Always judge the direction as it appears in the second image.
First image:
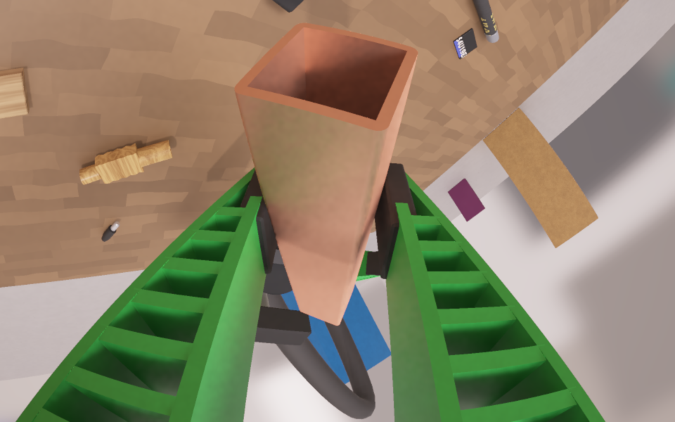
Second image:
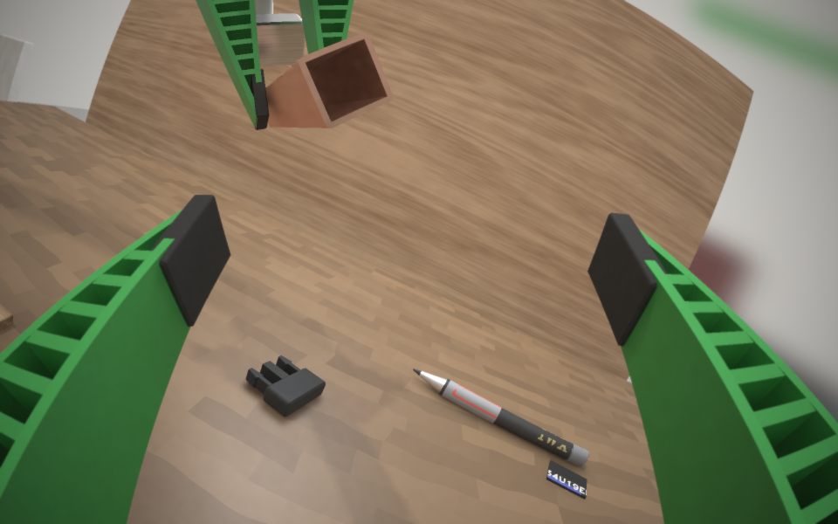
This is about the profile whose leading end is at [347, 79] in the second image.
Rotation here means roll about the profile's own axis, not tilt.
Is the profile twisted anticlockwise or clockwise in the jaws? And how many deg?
anticlockwise, 19°
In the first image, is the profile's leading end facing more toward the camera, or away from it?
away
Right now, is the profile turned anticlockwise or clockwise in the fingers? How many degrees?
anticlockwise, 19°
